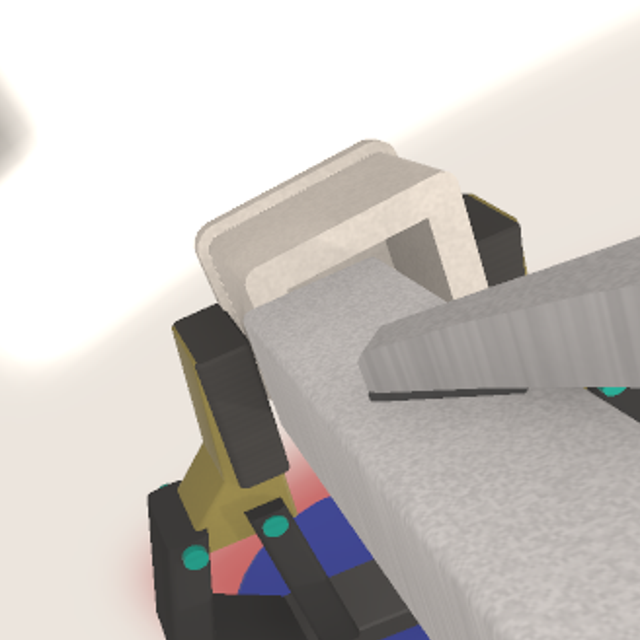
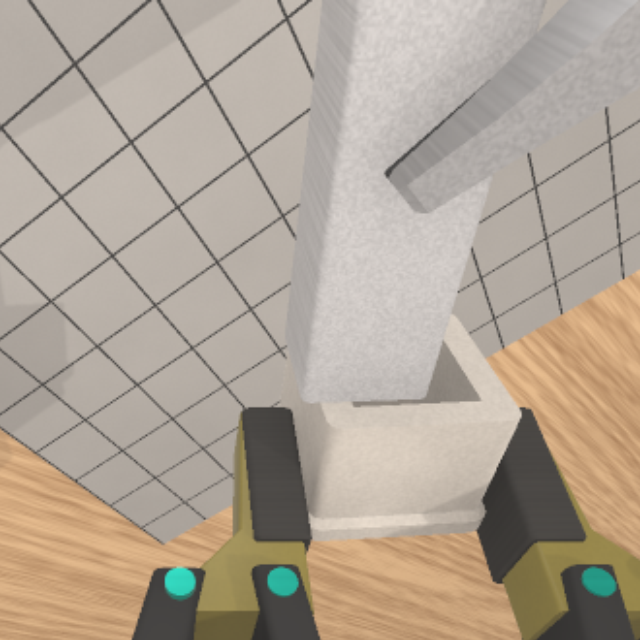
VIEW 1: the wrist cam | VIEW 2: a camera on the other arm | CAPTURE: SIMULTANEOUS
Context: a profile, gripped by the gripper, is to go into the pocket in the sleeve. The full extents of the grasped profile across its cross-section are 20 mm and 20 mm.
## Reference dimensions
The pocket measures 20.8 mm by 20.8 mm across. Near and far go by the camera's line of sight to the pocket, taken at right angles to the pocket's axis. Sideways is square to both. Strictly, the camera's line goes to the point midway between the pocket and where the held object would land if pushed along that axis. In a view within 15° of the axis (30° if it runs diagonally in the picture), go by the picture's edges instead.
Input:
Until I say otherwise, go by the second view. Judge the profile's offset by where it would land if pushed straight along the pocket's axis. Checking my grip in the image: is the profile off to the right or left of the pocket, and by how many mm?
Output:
Left, 7.3 mm
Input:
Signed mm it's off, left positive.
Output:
7.3 mm
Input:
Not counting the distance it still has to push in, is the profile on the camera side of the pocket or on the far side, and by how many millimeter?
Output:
On the camera side, 3.4 mm.
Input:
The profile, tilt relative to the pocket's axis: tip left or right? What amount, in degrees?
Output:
1° right
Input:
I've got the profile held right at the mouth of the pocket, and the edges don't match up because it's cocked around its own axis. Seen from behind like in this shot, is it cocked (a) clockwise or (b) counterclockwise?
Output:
a
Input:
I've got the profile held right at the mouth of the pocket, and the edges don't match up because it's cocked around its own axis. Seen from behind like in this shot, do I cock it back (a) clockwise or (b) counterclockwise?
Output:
b
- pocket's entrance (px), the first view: [379, 318]
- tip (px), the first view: [328, 346]
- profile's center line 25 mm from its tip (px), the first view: [399, 416]
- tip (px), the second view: [351, 363]
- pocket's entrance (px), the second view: [397, 364]
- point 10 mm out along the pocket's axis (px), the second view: [412, 314]
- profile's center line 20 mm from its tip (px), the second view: [373, 254]
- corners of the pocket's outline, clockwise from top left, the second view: [322, 332], [435, 327], [482, 400], [353, 407]
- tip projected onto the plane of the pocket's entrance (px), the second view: [350, 366]
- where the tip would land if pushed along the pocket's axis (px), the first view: [327, 345]
